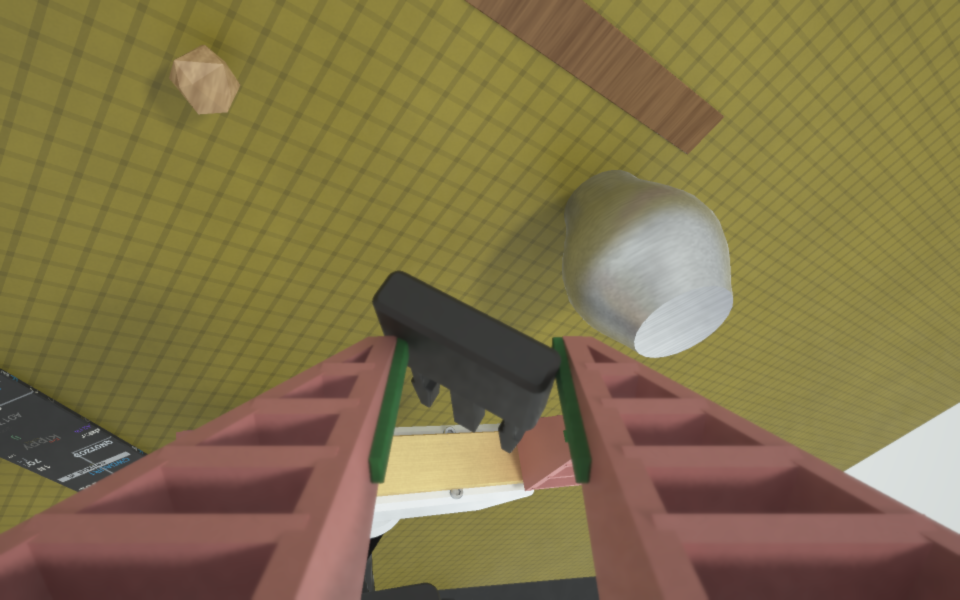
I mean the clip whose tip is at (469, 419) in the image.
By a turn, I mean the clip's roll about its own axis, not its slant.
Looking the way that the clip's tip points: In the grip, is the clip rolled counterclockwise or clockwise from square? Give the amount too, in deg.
30 degrees clockwise
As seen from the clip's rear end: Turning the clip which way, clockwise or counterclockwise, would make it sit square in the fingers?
counterclockwise
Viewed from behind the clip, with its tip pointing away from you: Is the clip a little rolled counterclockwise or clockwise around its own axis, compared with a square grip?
clockwise
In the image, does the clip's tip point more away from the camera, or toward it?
away
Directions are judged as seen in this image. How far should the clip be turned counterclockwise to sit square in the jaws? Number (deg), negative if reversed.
+30
